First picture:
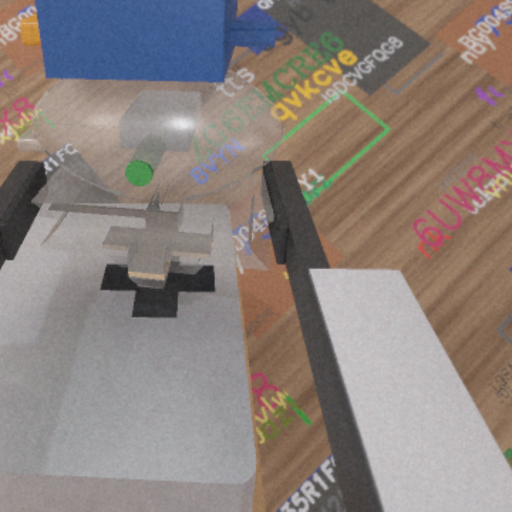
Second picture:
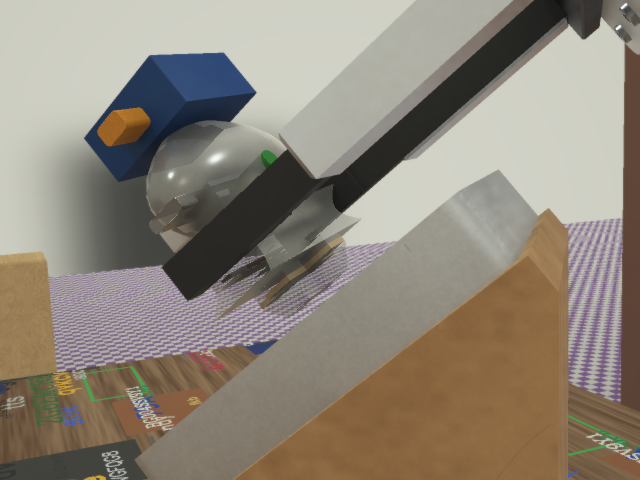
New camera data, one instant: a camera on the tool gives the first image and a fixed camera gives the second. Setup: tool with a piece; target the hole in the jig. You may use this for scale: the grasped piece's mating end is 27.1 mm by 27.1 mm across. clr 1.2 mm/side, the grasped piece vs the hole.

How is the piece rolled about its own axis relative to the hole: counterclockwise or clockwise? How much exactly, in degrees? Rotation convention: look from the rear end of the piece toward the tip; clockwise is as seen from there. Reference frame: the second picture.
8° clockwise
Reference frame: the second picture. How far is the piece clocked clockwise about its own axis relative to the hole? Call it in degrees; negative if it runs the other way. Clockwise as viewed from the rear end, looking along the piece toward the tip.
8
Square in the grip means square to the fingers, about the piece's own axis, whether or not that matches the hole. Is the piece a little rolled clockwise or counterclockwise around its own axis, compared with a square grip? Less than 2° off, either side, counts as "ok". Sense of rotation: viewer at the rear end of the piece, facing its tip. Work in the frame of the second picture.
Clockwise
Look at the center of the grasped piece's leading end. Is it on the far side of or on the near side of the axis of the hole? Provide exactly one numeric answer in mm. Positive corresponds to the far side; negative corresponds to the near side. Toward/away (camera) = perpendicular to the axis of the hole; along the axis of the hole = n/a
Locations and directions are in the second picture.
0
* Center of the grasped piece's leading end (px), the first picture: (159, 263)
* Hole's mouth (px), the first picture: (158, 277)
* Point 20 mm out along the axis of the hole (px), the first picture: (155, 213)
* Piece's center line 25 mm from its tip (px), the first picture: (155, 178)
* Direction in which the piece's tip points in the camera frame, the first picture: [0.04, 0.89, 0.46]
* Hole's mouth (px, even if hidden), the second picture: (329, 306)
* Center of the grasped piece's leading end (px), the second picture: (318, 293)
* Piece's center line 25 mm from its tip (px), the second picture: (257, 219)
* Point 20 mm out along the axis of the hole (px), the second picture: (280, 246)
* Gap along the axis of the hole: 4 mm
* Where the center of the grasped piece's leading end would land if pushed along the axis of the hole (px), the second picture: (328, 307)
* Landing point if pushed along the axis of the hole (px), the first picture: (160, 276)
